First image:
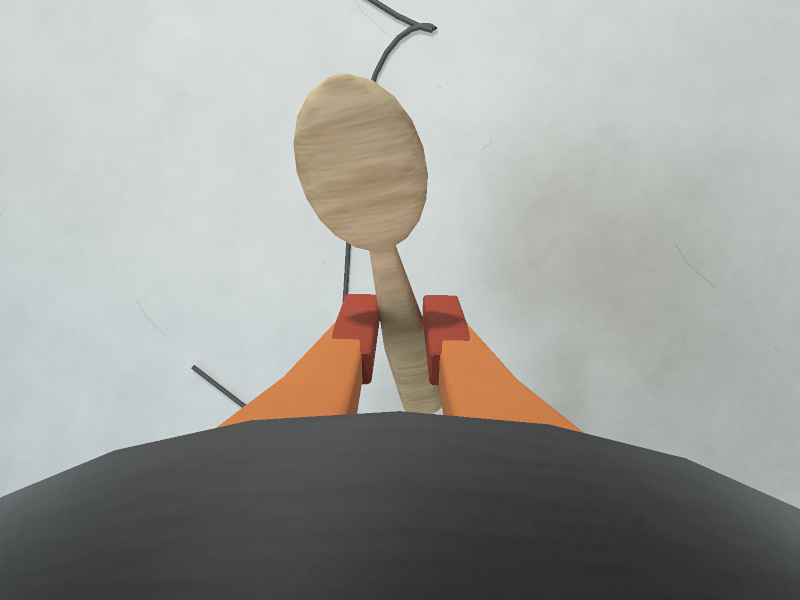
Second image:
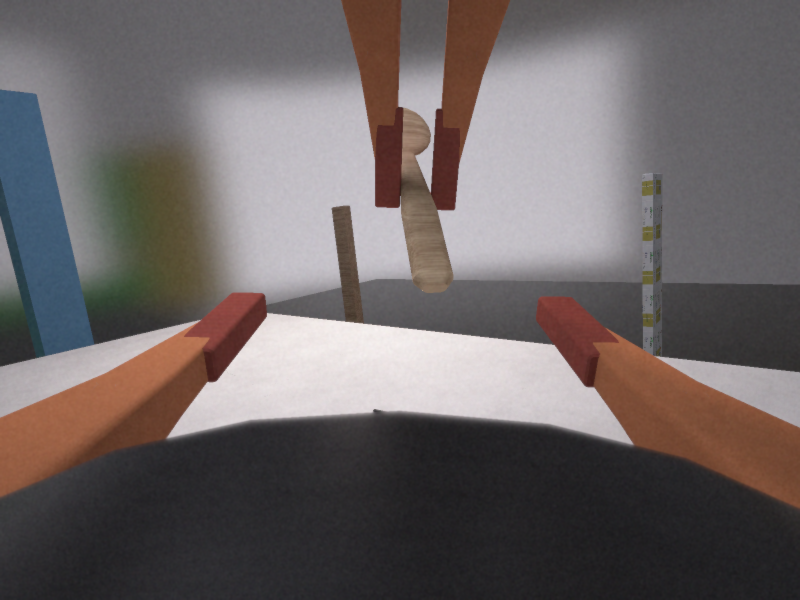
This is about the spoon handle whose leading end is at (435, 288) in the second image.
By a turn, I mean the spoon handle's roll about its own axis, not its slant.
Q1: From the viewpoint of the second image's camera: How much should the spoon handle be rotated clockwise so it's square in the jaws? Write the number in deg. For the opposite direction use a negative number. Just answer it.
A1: -4
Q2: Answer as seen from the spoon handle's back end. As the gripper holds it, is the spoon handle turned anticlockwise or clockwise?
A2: Anticlockwise
